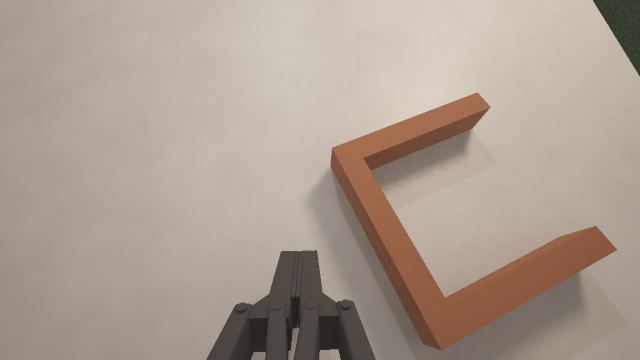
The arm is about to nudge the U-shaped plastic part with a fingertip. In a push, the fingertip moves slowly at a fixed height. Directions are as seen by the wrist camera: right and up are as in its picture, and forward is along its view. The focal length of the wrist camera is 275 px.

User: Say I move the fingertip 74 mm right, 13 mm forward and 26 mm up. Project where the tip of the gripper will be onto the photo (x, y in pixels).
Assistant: [417, 217]

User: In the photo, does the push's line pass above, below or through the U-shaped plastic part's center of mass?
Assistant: Through it

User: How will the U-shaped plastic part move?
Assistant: It slides along with almost no turn.

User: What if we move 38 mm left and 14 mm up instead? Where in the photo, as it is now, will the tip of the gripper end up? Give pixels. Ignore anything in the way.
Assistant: [234, 241]

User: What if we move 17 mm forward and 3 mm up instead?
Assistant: [301, 251]

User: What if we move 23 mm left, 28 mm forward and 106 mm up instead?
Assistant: [269, 98]
